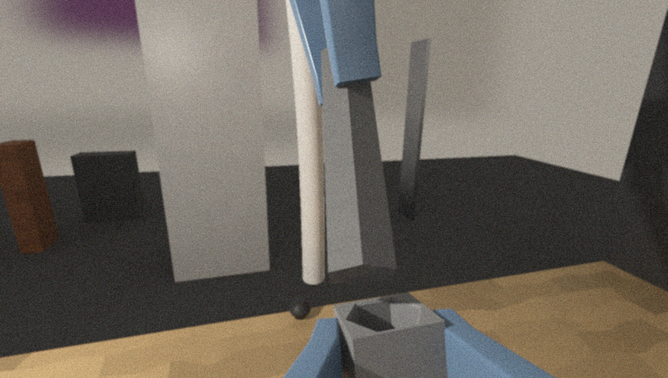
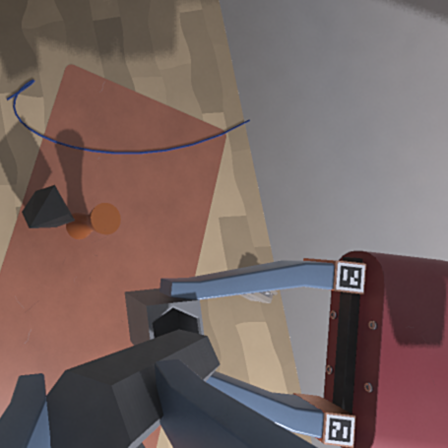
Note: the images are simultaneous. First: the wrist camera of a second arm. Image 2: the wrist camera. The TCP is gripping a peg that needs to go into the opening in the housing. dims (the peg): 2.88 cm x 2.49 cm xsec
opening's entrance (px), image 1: (384, 312)
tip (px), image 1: (362, 275)
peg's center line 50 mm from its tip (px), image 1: (352, 167)
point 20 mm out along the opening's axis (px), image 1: (380, 262)
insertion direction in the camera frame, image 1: [0.08, 0.99, 0.05]
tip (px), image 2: (190, 356)
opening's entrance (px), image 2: (176, 333)
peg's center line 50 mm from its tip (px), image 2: (161, 374)
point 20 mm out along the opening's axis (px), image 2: (189, 343)
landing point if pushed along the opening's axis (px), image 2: (179, 348)
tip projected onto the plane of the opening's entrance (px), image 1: (365, 316)
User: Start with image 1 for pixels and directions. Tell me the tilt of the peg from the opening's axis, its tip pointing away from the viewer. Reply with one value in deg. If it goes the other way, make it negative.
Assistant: -33.5
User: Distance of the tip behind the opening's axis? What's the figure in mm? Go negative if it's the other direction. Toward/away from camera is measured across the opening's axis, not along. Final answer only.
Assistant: -3
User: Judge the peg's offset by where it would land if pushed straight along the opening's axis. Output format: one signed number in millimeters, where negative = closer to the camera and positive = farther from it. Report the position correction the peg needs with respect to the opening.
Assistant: 3
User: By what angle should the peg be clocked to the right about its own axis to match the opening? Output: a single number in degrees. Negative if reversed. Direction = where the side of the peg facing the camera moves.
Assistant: -16.5
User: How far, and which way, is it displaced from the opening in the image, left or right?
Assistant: 7 mm left
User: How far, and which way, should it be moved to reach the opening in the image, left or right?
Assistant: 7 mm right
